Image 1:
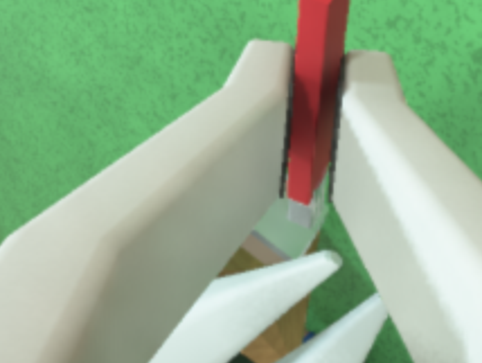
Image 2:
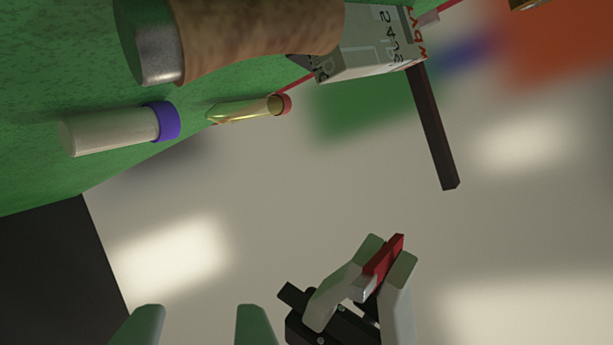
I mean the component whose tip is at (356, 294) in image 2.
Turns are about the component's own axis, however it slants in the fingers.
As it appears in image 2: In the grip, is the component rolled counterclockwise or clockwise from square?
counterclockwise

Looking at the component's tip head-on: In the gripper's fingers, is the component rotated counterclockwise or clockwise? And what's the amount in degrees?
counterclockwise, 19 deg

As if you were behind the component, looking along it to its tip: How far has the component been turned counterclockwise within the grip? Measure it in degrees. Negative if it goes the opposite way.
-19

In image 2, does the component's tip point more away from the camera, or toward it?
toward
